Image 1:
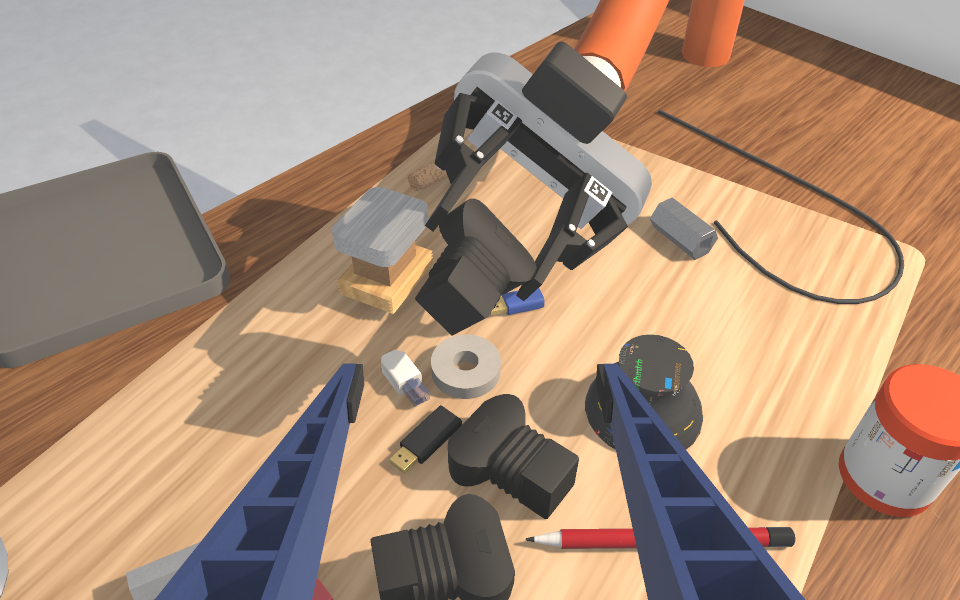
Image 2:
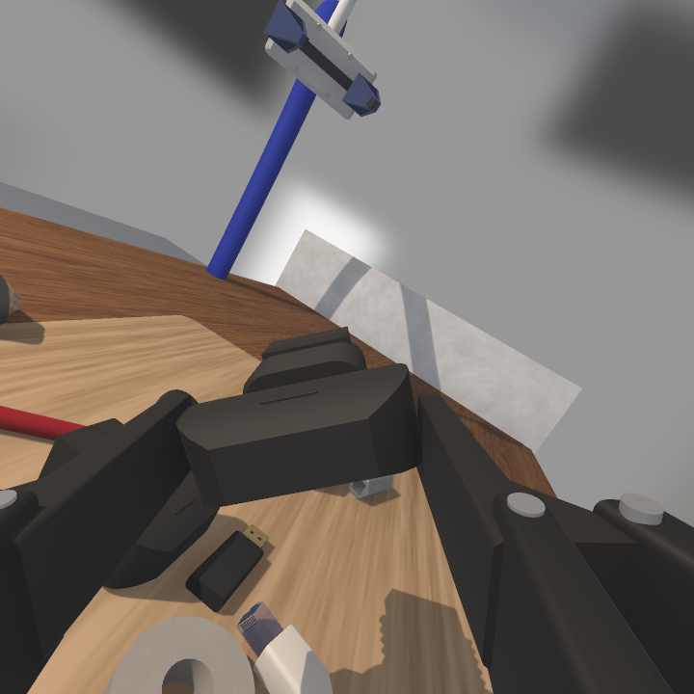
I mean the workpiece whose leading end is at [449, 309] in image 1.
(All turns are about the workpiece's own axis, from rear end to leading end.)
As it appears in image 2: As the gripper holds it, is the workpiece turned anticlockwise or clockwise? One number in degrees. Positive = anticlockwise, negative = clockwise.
12
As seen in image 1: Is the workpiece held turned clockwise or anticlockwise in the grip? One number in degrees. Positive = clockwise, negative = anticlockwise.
12
